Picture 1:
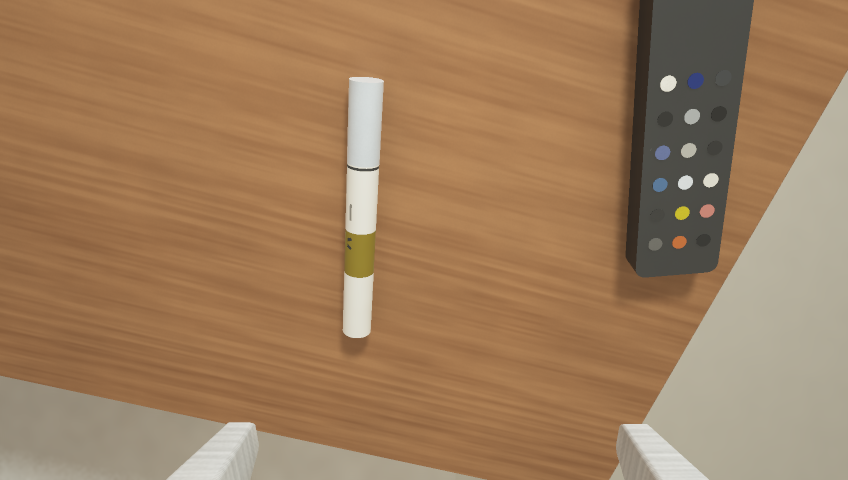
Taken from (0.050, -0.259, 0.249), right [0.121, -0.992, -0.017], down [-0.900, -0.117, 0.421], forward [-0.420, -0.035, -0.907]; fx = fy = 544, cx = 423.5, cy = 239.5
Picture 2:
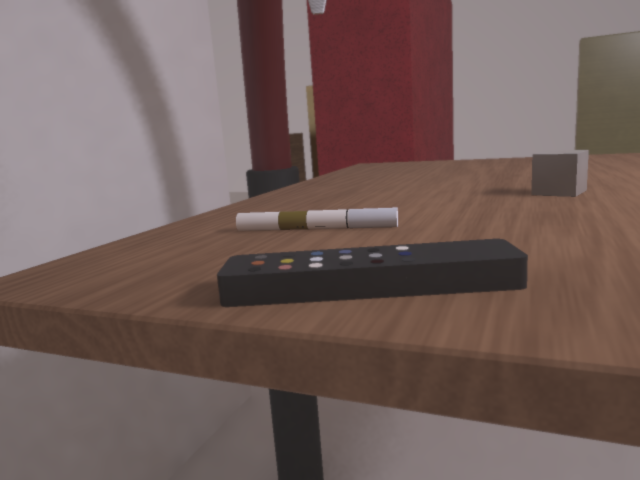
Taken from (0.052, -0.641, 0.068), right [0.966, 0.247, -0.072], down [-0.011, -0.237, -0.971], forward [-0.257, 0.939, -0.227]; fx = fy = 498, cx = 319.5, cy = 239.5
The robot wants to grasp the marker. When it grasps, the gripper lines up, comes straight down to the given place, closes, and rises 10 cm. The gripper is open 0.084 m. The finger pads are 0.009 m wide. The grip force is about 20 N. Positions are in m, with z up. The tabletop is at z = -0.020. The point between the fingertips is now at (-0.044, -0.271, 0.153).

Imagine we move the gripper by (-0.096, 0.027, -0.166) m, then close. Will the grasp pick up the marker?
No.
